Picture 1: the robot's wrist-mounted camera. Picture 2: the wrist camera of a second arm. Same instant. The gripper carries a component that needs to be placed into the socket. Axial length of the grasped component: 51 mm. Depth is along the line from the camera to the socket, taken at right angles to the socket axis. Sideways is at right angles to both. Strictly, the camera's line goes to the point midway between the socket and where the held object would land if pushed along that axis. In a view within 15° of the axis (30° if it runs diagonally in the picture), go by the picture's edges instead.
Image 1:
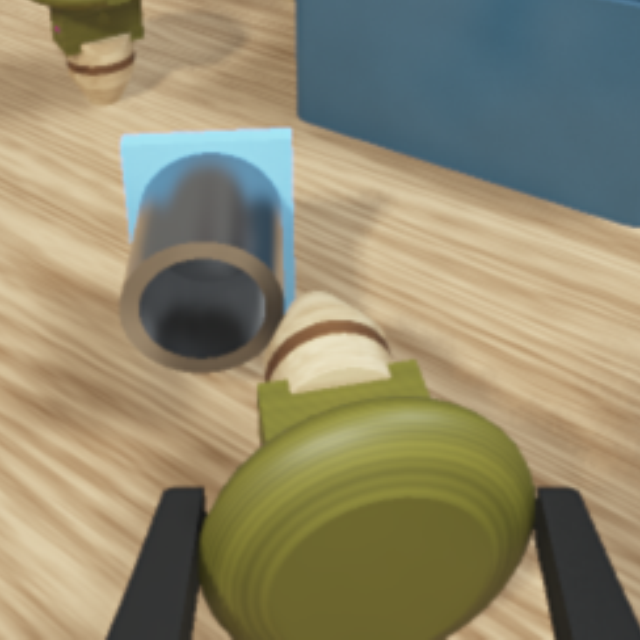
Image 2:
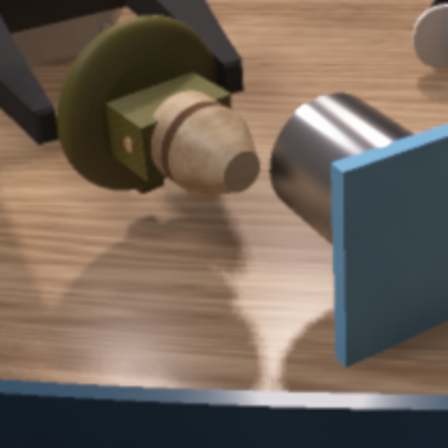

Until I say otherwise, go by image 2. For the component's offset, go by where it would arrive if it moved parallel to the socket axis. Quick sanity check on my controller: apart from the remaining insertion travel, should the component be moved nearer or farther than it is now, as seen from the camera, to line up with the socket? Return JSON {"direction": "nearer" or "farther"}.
{"direction": "farther"}

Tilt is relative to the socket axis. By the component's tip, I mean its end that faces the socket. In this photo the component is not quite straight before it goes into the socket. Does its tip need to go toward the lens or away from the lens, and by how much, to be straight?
Toward the lens, 5°

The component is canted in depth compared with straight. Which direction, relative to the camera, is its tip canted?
Away from the camera

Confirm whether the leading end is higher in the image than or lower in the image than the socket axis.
lower

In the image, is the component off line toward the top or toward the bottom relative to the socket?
Toward the bottom

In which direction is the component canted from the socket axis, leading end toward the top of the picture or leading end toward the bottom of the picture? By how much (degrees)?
5° up

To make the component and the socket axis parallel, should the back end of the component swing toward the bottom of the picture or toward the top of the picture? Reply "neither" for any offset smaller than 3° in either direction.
up

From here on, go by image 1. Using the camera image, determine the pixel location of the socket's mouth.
(202, 309)

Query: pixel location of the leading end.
(313, 314)

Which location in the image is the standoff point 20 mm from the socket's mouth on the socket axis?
(194, 395)

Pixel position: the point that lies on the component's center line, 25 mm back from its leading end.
(342, 424)

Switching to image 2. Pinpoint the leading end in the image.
(242, 172)

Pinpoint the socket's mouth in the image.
(325, 153)

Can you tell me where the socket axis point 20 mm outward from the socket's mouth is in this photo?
(281, 120)

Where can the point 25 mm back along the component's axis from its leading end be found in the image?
(181, 132)

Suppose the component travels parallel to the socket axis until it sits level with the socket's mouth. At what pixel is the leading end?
(249, 178)

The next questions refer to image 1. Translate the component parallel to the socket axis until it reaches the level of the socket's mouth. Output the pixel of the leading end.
(313, 302)

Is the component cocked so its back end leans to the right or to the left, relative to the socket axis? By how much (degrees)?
7° right

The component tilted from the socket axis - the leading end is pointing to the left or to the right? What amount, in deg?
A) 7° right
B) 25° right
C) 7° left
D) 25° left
C
